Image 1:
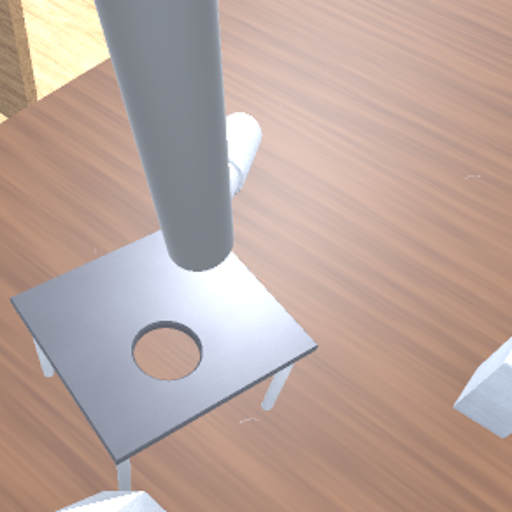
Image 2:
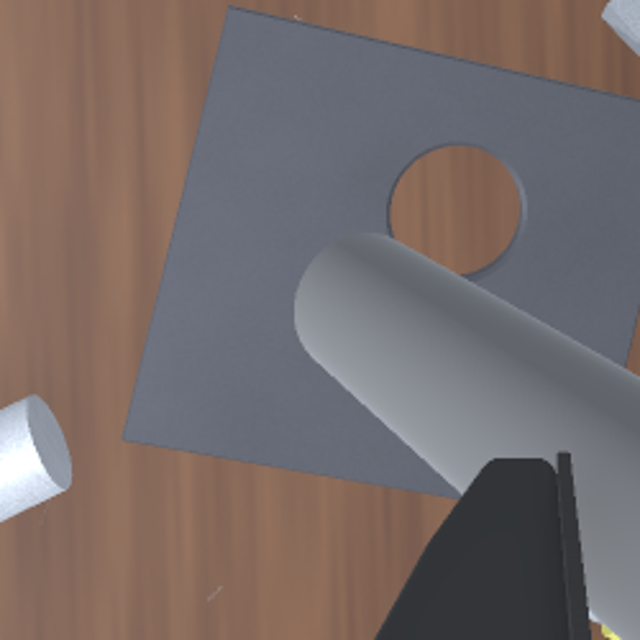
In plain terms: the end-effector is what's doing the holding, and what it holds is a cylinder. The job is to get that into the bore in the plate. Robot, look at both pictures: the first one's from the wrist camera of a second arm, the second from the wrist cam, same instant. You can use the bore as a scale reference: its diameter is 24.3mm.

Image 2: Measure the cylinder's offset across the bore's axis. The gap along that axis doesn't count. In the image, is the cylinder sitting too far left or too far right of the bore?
Left
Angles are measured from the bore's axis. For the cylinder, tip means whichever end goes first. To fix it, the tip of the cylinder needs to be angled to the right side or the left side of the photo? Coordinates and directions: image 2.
It needs to be angled to the right side.
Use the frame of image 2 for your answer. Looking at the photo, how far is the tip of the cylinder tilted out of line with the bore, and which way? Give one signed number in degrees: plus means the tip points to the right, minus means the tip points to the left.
-17°
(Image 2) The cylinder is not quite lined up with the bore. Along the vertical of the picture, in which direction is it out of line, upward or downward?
Downward
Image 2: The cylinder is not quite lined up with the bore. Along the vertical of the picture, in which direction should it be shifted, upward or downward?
Upward
